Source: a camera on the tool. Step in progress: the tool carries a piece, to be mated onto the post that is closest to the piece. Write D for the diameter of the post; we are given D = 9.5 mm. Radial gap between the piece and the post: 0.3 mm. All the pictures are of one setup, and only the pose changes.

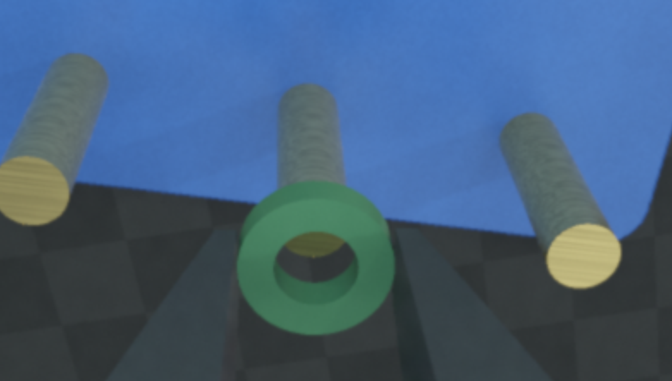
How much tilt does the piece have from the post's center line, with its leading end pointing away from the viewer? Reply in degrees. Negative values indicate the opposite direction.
0
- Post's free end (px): (313,224)

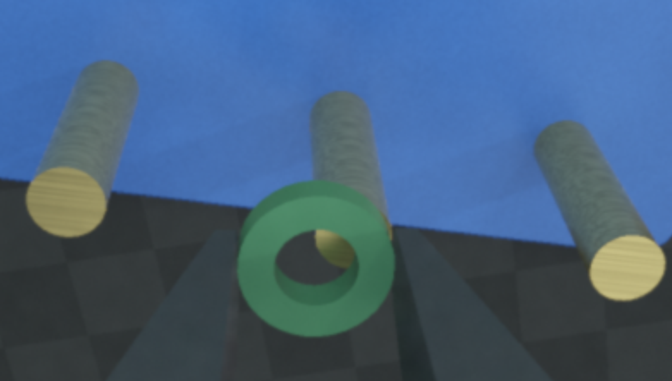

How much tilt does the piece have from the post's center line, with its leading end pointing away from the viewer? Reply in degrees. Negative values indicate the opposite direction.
3
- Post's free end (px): (353,236)

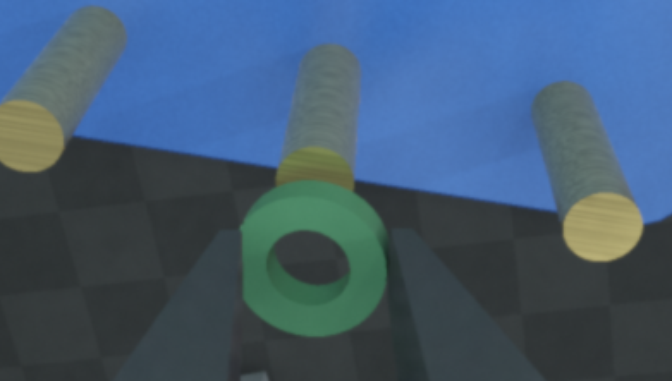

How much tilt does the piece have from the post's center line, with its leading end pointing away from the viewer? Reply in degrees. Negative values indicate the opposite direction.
2
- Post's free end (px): (315,182)
